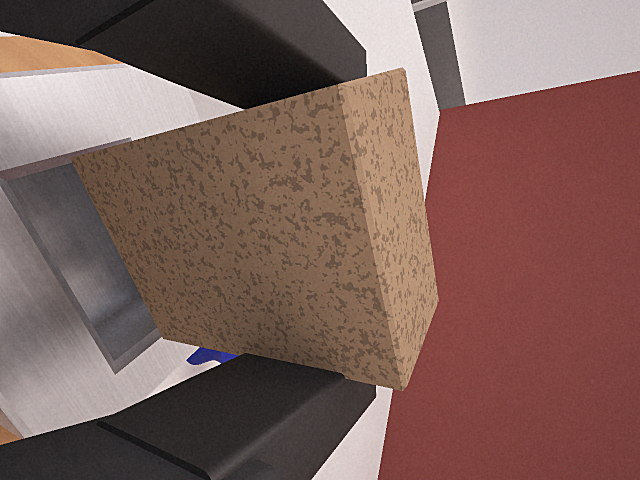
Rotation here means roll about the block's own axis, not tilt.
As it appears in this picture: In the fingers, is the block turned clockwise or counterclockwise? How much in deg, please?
counterclockwise, 24°

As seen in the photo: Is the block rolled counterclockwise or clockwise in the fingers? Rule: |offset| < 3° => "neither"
counterclockwise

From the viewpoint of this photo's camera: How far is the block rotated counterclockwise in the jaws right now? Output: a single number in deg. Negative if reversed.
+24

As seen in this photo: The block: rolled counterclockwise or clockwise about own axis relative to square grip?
counterclockwise
